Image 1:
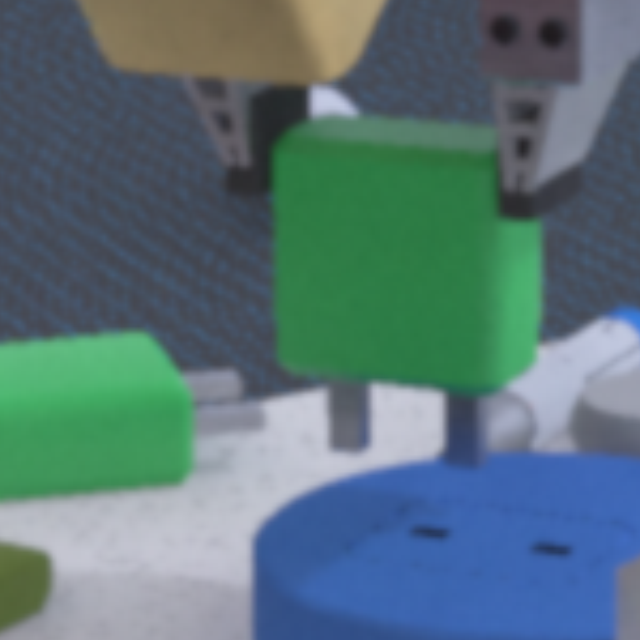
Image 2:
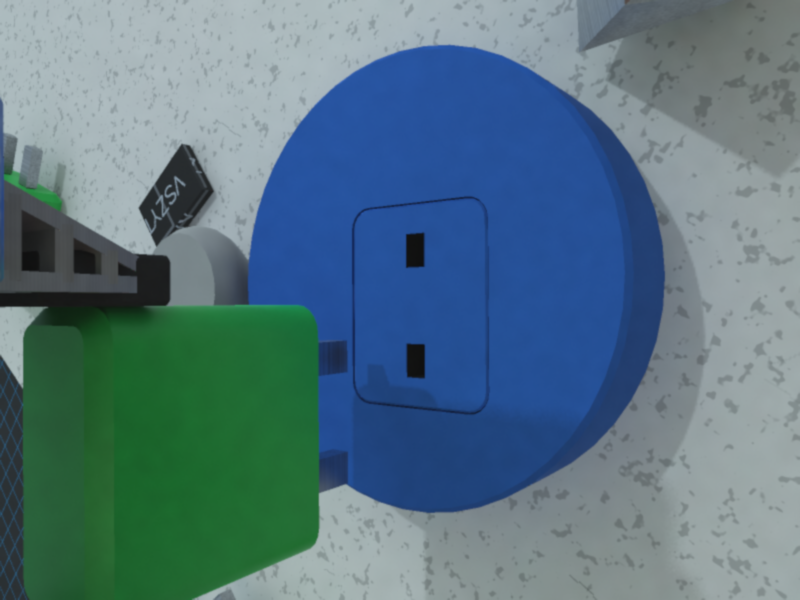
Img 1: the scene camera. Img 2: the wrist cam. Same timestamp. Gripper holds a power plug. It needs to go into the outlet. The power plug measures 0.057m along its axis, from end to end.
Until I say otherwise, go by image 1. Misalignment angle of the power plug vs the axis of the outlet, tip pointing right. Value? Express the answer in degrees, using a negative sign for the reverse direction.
0
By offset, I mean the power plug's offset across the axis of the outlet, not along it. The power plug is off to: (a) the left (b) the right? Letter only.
a
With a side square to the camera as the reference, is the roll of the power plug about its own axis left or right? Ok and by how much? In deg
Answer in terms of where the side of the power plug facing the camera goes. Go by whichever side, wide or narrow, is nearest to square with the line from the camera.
25° left
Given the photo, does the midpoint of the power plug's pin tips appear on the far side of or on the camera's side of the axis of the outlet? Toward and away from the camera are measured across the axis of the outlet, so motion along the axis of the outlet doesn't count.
far side
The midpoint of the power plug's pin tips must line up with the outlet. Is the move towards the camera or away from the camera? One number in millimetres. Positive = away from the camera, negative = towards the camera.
-20.0
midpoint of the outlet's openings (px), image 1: [490, 540]
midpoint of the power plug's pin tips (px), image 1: [407, 458]
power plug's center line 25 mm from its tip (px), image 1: [406, 317]
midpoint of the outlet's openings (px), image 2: [415, 305]
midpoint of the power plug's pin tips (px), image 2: [341, 410]
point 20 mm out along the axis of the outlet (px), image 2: [349, 306]
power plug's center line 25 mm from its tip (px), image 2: [243, 430]
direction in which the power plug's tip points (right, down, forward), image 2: [0.60, 0.00, 0.80]
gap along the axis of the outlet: 8.1 mm
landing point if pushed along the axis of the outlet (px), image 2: [367, 405]
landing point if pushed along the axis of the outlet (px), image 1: [407, 502]
